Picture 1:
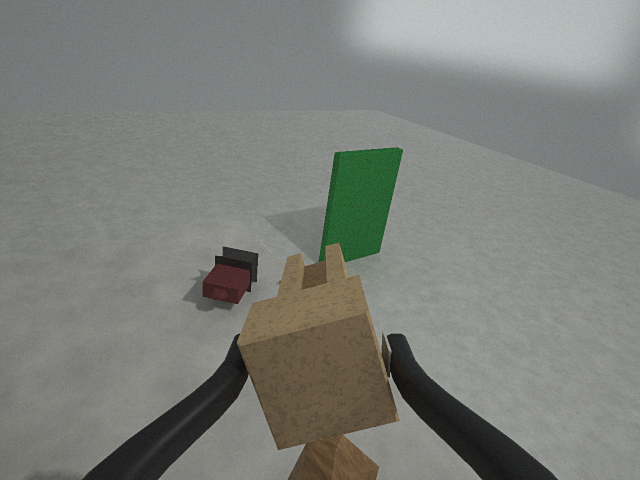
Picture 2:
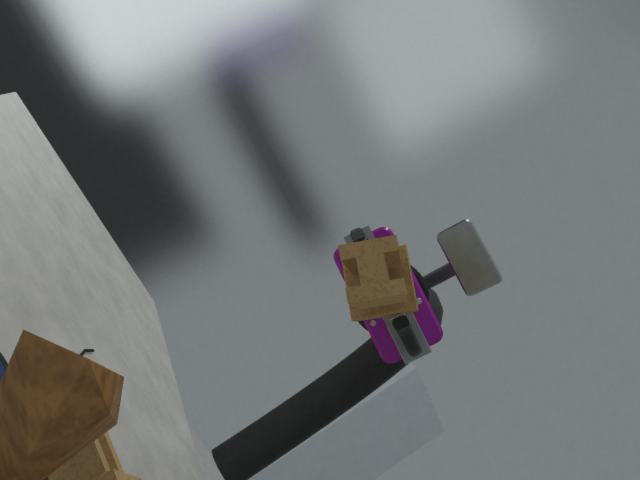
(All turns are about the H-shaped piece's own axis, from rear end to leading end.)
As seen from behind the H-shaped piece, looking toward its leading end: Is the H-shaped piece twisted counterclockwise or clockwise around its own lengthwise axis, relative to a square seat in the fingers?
counterclockwise

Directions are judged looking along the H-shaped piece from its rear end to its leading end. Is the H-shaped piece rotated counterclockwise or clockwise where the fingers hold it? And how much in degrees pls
16° counterclockwise

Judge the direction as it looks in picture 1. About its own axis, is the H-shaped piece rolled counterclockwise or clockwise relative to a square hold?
counterclockwise
